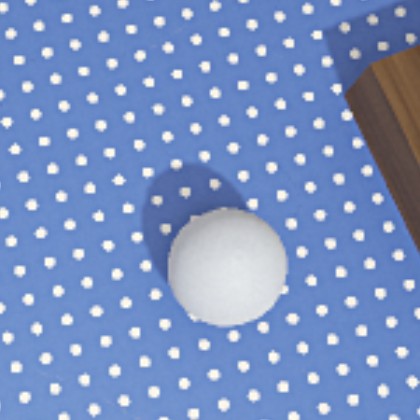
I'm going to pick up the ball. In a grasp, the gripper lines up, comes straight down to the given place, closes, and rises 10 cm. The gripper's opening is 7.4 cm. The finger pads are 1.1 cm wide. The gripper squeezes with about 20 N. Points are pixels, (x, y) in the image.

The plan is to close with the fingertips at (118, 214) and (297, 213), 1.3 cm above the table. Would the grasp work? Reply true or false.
false
